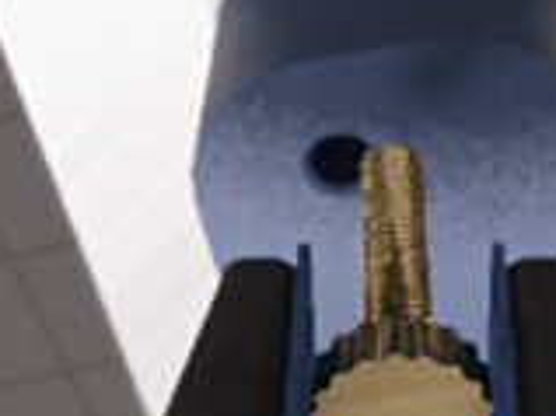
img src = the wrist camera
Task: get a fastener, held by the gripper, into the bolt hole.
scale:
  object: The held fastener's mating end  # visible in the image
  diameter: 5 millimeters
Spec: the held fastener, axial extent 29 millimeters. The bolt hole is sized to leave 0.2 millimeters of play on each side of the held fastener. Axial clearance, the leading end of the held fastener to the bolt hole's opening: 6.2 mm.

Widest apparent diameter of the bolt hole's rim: 65 px
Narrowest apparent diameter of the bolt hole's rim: 53 px
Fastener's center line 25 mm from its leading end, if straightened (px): [391, 382]
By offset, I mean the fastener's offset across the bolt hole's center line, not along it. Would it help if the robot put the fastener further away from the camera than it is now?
Yes
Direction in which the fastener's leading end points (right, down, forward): [0.00, -0.56, 0.83]
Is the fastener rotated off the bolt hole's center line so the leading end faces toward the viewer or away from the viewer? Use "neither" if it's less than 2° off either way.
neither
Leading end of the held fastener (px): [392, 167]
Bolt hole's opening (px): [341, 165]
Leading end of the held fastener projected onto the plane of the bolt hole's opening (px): [392, 123]
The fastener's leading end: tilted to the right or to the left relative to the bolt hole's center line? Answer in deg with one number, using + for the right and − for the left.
-1
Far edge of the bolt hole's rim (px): [341, 191]
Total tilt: 1°
